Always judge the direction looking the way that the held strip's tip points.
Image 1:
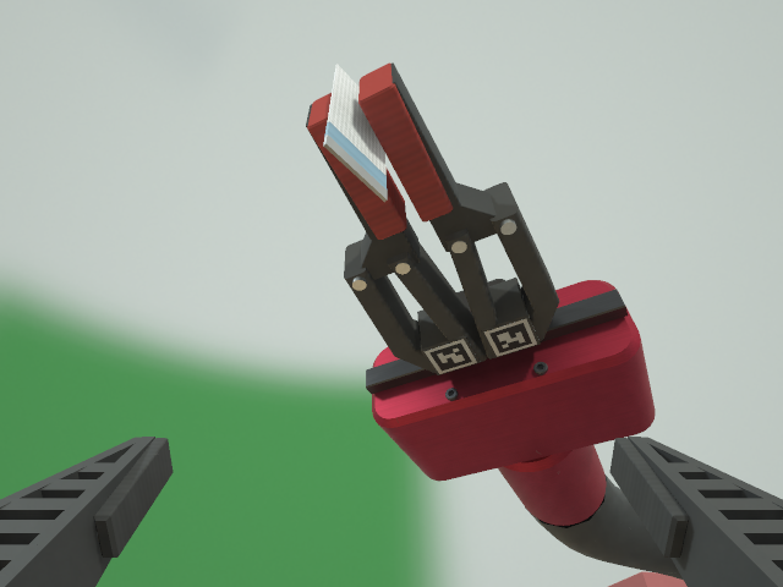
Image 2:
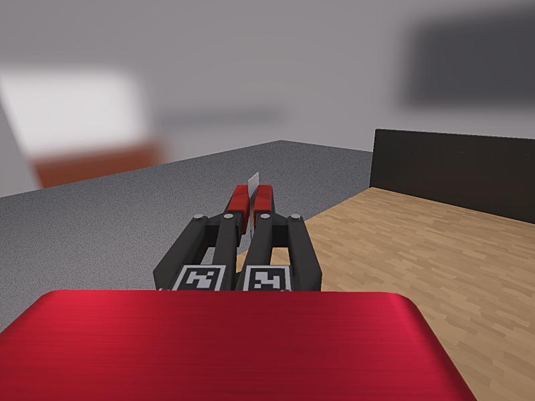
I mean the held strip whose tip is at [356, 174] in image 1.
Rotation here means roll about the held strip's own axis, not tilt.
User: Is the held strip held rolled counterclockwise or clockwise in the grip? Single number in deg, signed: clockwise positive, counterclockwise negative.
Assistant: 16
